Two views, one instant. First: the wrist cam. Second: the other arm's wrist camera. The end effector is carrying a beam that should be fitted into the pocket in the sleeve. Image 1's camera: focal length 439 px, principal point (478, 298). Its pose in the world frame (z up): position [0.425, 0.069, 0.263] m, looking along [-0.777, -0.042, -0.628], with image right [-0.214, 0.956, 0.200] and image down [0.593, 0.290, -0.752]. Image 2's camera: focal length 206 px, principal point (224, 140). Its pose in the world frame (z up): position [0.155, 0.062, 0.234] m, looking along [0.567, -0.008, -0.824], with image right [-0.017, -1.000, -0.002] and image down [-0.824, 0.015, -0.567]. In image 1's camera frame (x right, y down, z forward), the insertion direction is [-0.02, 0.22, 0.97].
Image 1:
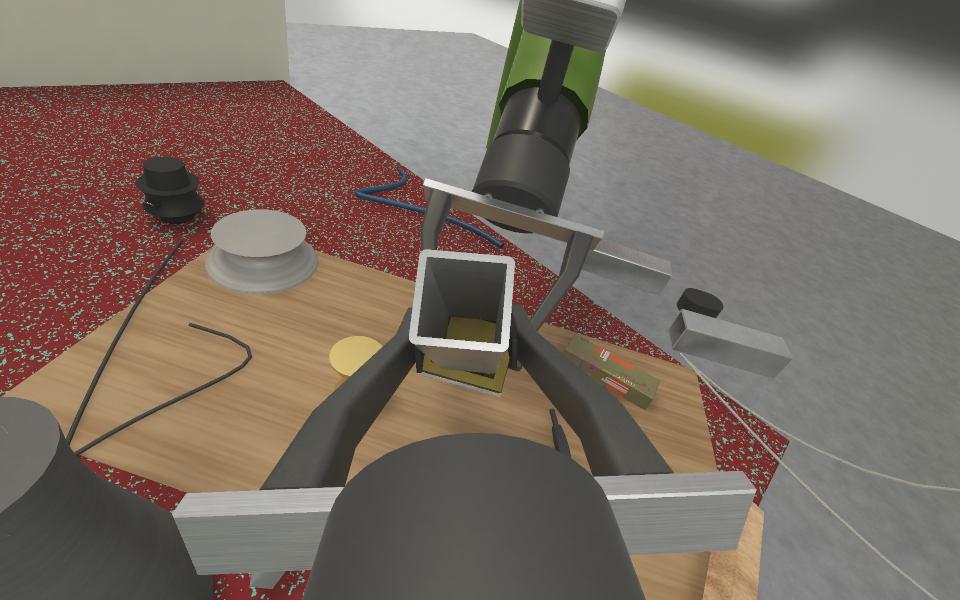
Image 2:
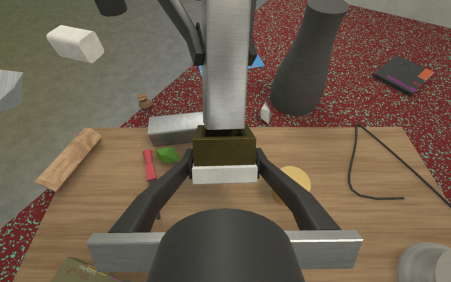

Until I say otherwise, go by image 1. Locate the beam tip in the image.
(470, 342)
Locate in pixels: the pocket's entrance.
(470, 338)
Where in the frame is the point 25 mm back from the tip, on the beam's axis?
(469, 335)
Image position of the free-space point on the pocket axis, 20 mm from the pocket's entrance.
(471, 333)
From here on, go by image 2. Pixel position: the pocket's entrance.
(223, 130)
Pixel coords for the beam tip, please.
(222, 124)
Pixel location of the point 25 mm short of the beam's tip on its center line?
(223, 93)
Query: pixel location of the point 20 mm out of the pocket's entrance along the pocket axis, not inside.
(223, 106)
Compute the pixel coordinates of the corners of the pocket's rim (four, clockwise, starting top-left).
(205, 126), (239, 126), (244, 135), (203, 136)
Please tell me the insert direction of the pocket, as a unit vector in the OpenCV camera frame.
[0.01, 0.95, 0.30]
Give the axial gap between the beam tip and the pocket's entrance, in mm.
4.5
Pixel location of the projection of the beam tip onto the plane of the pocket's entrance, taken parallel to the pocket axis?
(222, 130)
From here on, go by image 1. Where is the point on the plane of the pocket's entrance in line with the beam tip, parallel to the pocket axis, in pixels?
(470, 343)
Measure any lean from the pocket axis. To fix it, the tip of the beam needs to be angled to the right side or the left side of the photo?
It needs to be angled to the left side.
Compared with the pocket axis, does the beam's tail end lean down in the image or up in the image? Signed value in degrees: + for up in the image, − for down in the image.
0
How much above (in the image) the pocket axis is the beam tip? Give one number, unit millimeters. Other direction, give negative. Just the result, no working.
-2.4
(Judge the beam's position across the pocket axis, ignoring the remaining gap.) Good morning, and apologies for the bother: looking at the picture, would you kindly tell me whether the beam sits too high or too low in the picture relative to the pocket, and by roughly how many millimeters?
Too low, by 2.4 mm
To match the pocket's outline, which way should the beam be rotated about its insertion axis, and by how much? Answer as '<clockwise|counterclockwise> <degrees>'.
clockwise 10
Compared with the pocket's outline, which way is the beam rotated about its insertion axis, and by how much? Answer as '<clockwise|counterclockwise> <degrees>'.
counterclockwise 10
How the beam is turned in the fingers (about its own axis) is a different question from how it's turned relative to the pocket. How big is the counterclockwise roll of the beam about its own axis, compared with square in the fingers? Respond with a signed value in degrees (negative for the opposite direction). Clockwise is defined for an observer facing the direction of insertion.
-7
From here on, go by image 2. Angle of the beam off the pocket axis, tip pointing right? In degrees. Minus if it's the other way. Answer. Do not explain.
-2
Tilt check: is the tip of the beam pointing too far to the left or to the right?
left
